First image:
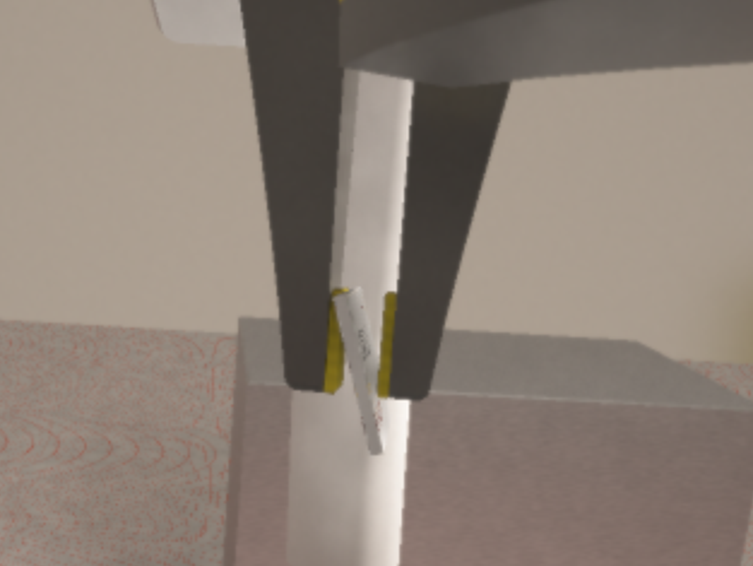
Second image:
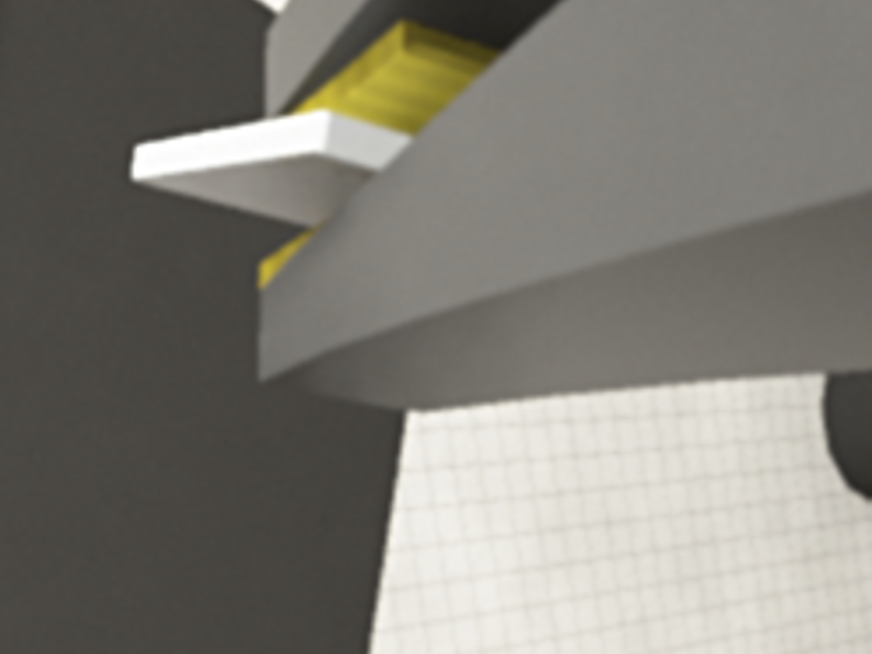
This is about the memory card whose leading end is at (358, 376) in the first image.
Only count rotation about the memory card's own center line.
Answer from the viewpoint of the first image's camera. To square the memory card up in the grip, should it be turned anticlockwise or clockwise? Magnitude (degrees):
17° clockwise

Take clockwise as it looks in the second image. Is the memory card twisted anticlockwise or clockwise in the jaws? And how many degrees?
17° clockwise

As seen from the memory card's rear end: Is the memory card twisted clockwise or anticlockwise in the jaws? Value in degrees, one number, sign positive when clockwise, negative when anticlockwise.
17

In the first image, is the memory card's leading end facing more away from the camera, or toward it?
Toward

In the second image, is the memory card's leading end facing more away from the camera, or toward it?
Away

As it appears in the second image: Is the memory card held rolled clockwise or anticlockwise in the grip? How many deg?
17° clockwise
